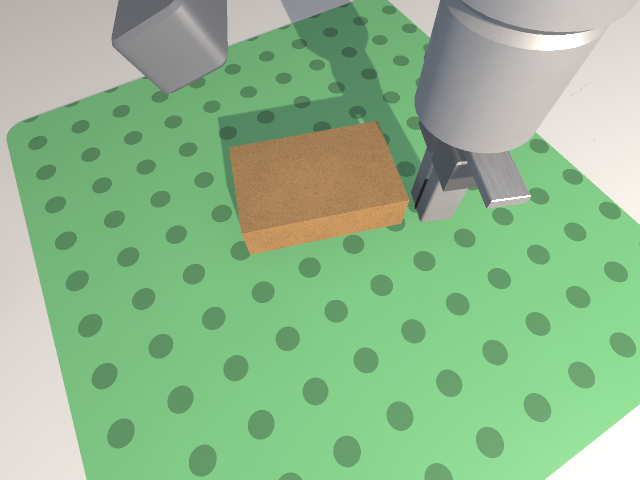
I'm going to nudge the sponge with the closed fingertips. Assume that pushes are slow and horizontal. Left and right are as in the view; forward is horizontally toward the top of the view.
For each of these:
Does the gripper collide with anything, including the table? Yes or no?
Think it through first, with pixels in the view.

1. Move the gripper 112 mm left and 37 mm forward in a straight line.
Path of the gripper's tip: (430, 205) to (267, 162)
Height above the table: 5 mm to 5 mm
After 12 mm, a finger hits the sponge at (408, 196).
Answer: Yes
